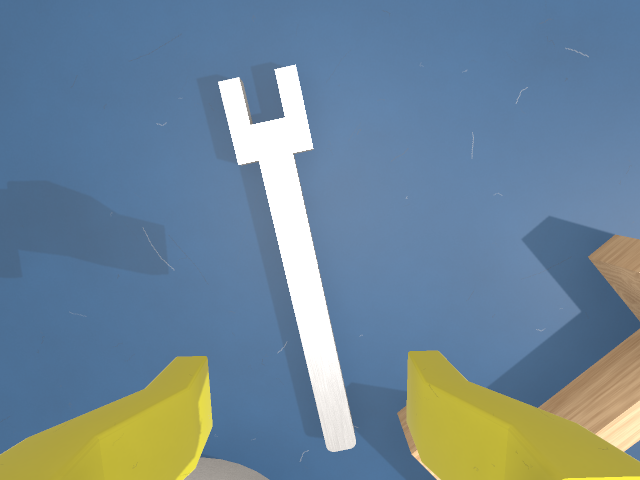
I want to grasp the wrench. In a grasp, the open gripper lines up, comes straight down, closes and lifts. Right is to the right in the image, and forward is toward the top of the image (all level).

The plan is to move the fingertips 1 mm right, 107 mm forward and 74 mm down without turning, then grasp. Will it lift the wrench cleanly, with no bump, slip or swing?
No.

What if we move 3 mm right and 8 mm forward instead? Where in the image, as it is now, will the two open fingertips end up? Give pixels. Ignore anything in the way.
(220, 364) and (420, 360)

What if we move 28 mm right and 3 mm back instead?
(309, 401) and (504, 396)
